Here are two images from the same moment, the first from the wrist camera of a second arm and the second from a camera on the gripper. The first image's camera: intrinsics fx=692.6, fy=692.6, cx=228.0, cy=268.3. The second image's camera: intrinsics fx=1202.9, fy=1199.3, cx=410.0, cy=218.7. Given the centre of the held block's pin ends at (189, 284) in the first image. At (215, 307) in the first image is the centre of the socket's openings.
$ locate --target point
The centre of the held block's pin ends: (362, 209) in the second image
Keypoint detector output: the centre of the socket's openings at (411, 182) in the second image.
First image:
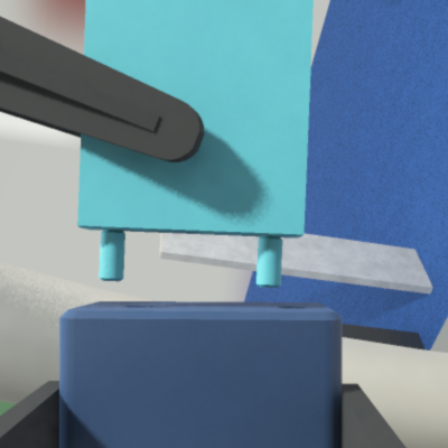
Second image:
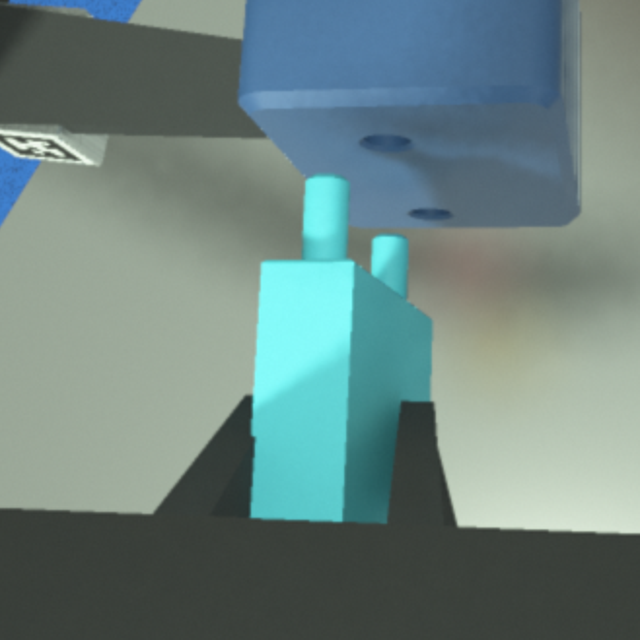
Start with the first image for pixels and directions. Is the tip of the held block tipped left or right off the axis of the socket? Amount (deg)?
2° left

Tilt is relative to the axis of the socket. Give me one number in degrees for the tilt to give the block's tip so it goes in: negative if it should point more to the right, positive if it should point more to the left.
-2°

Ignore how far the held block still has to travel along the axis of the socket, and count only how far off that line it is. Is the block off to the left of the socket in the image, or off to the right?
It's off to the left.

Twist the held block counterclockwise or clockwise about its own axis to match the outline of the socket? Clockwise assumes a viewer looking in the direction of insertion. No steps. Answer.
clockwise

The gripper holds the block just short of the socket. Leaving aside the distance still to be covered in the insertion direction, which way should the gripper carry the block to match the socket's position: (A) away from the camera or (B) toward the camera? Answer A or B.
A

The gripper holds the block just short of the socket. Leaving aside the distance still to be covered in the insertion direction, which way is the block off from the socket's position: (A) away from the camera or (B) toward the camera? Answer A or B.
B

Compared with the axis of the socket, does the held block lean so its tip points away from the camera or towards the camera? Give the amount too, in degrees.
0°

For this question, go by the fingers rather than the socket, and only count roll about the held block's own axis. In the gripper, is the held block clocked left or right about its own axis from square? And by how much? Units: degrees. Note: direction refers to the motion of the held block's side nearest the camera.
11° right
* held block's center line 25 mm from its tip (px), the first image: (194, 160)
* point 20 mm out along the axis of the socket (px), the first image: (216, 211)
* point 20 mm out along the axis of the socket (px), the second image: (404, 337)
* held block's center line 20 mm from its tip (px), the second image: (355, 371)
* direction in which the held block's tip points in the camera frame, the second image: [0.03, -0.98, 0.21]
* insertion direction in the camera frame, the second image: [0.04, -0.97, 0.25]
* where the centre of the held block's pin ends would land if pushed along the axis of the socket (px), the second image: (364, 171)
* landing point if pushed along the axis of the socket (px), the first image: (189, 308)

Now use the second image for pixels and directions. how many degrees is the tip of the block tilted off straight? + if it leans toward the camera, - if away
+2°

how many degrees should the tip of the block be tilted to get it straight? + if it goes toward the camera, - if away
-2°

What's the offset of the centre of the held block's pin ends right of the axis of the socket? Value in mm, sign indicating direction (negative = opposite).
-5.9

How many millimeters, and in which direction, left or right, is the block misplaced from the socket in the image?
5.9 mm, left
